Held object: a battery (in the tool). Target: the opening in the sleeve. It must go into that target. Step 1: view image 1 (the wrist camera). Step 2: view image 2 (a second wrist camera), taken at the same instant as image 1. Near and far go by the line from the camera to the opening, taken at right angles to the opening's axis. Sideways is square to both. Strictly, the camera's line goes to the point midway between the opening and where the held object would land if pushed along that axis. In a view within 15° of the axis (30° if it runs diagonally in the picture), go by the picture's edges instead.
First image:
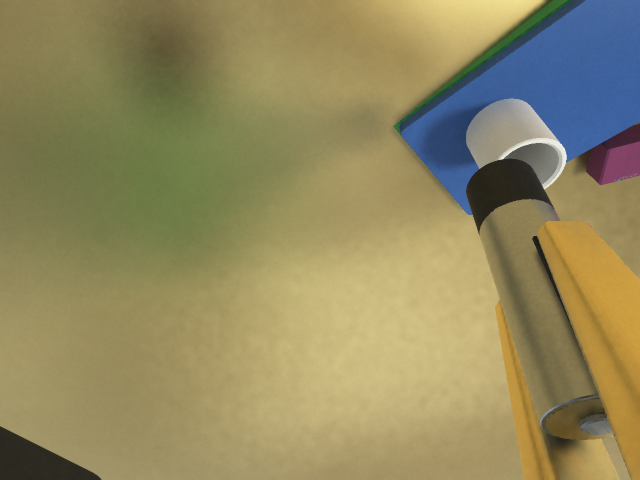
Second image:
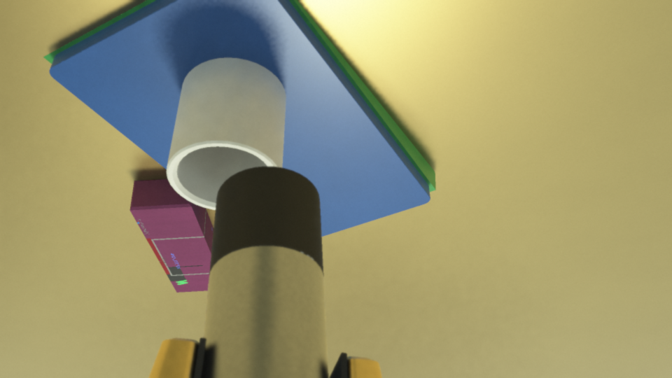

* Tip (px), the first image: (500, 185)
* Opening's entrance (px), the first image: (527, 171)
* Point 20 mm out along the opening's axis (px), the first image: (554, 213)
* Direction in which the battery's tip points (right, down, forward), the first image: [0.04, -0.70, 0.72]
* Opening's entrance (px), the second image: (224, 179)
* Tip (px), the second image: (268, 200)
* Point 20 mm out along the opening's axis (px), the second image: (214, 261)
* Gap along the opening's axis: 1.69 cm
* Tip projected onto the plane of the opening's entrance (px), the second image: (273, 130)
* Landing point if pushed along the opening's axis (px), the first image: (480, 150)
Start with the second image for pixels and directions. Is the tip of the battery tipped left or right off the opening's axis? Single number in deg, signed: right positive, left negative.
-2
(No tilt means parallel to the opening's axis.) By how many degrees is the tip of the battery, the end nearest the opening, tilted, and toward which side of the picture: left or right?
2° to the left
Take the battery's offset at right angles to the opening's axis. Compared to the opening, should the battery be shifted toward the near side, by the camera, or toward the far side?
Toward the far side, 17.2 mm.
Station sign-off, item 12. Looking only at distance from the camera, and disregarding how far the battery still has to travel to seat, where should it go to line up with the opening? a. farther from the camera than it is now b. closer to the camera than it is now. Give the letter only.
a
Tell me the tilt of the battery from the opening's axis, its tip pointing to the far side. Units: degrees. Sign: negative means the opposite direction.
6
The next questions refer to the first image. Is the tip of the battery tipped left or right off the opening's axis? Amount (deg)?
4 deg right
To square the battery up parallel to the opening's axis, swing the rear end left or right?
Right
